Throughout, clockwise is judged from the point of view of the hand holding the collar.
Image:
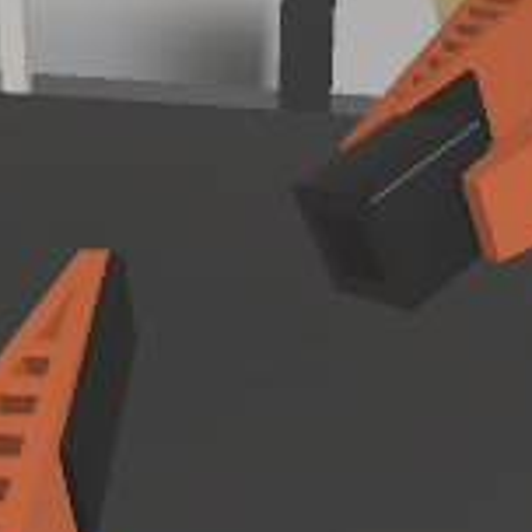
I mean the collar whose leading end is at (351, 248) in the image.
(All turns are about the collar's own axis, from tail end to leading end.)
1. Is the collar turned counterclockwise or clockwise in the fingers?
Clockwise
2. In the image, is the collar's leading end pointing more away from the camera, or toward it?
Toward
